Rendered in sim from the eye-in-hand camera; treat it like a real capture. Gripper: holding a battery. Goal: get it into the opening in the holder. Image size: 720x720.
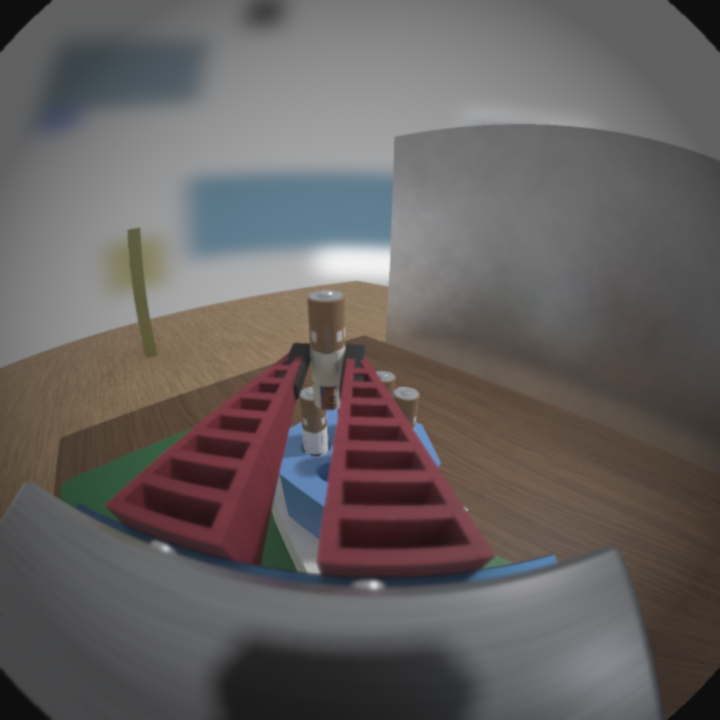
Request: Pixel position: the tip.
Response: [329, 401]

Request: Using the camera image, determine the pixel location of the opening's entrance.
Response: [331, 470]

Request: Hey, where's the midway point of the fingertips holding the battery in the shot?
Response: [328, 350]

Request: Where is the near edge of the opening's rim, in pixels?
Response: [332, 481]

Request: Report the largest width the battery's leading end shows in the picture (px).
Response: 31 px

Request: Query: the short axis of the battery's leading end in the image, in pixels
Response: 19 px

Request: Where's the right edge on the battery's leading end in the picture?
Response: [345, 400]

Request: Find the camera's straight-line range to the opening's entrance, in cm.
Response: 16.3 cm

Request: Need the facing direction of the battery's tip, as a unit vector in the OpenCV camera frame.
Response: [-0.02, 0.87, 0.50]

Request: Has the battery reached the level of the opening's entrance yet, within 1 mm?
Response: no

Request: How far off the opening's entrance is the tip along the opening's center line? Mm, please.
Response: 44.4 mm

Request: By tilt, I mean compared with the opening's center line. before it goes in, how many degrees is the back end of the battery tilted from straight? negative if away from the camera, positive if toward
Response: +6°

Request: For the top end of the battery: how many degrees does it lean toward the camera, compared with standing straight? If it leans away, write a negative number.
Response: +6°
